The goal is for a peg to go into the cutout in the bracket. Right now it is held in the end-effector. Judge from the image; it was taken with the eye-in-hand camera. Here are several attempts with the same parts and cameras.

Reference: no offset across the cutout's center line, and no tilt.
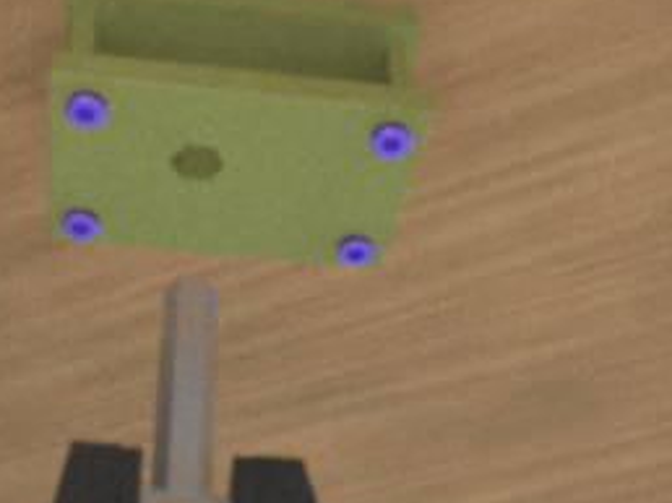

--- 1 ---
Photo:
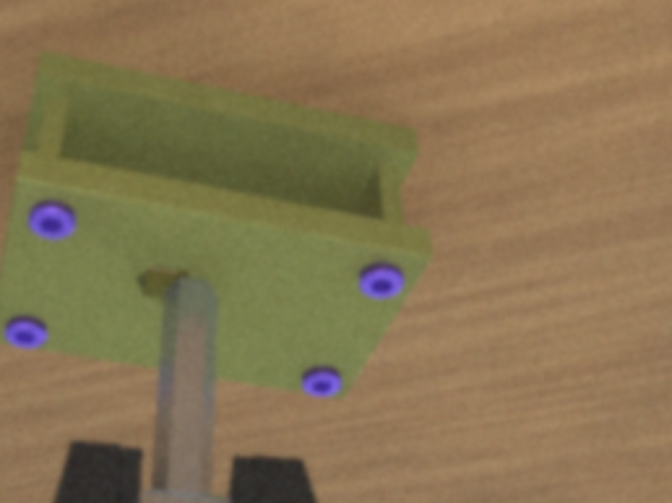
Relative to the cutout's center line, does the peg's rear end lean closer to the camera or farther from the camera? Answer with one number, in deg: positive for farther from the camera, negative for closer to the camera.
0
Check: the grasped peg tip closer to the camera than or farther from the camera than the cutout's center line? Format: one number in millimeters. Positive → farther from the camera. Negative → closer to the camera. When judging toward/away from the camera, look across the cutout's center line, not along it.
0.5
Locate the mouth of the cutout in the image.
(165, 283)
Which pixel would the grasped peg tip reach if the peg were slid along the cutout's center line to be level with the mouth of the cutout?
(191, 286)

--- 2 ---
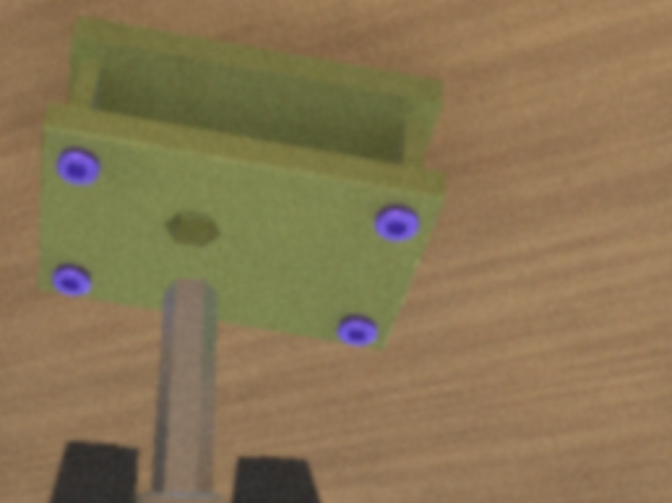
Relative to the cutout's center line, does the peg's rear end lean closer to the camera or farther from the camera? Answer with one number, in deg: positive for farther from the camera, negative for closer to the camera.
0
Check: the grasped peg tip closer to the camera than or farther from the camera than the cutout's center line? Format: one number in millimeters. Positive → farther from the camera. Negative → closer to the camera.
-0.7
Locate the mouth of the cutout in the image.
(192, 229)
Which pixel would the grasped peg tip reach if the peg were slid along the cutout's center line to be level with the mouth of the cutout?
(202, 227)

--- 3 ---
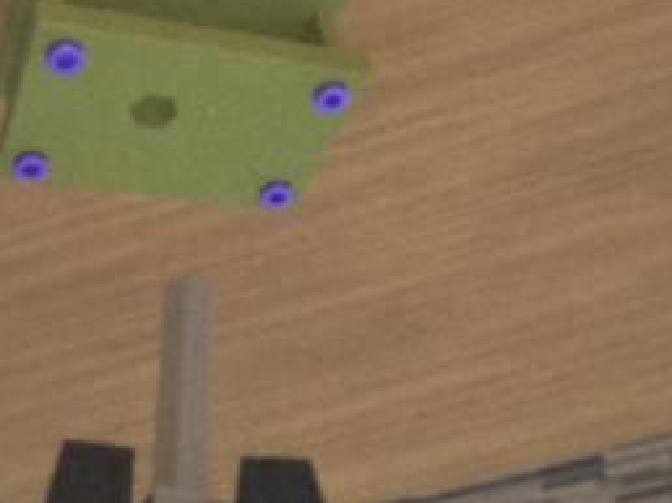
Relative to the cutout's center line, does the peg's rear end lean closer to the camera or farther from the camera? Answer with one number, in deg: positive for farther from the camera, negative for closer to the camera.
-4
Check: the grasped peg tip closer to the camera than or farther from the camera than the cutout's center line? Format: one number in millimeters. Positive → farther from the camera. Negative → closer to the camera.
-6.0
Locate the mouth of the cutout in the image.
(154, 112)
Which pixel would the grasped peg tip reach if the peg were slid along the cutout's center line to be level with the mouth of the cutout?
(159, 85)

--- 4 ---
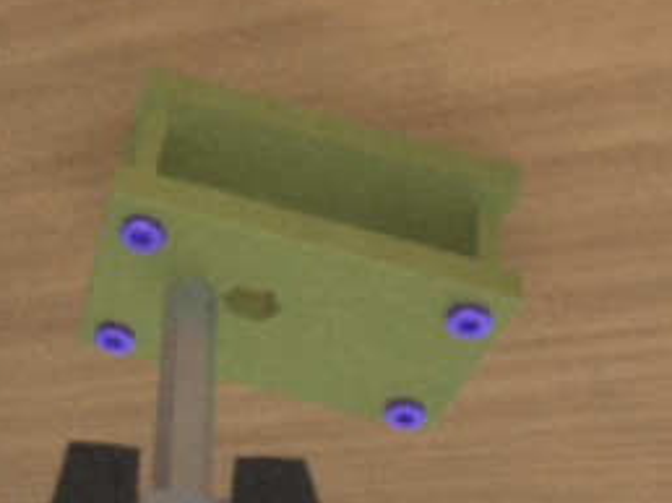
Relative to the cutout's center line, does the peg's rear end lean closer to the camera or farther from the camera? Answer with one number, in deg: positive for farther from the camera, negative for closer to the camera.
-2
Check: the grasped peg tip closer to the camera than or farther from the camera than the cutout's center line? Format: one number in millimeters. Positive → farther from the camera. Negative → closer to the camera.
-1.0
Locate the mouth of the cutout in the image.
(251, 303)
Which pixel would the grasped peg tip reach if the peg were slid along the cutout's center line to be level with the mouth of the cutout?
(192, 287)

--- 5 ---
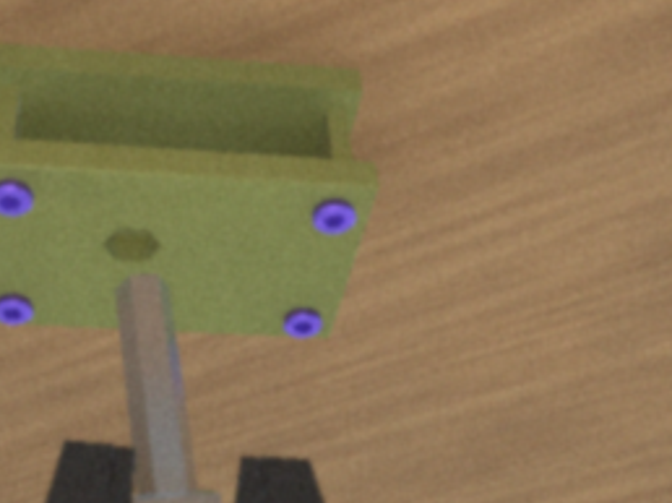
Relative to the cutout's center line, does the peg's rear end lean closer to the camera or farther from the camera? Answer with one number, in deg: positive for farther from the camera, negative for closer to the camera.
1
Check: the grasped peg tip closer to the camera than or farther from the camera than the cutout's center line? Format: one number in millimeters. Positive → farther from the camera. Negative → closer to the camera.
-3.5
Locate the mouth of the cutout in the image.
(131, 245)
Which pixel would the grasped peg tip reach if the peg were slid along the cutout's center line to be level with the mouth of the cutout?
(142, 230)

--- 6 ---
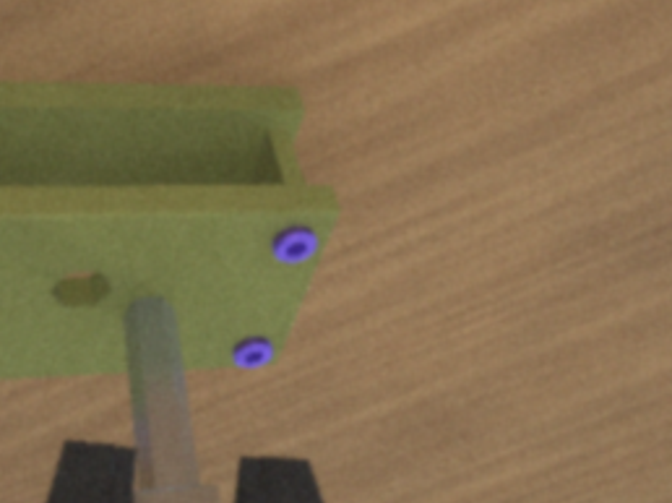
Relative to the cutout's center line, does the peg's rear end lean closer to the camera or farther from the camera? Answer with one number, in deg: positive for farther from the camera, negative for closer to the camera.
-9
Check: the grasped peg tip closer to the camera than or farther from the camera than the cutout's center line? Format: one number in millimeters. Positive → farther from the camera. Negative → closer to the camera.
7.0
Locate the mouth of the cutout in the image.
(81, 290)
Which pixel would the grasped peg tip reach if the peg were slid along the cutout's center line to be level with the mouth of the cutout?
(148, 308)

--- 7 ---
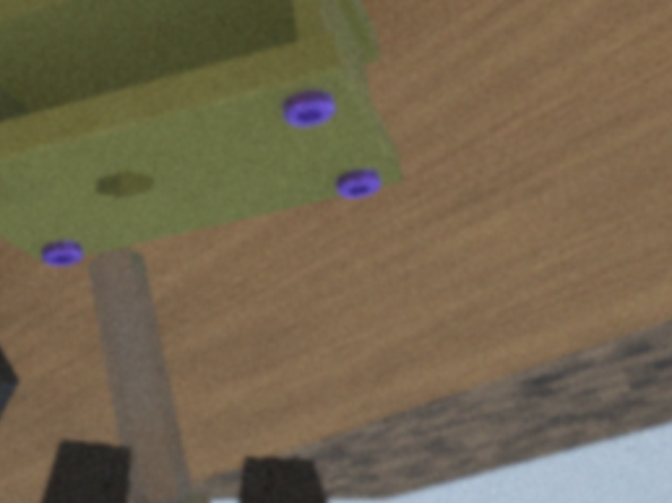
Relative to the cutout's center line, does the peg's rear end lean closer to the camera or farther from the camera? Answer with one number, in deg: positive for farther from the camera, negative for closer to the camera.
-3
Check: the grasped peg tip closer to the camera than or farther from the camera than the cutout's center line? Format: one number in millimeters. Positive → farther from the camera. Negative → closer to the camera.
2.8
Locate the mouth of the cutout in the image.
(124, 185)
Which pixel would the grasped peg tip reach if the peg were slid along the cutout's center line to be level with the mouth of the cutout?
(110, 194)
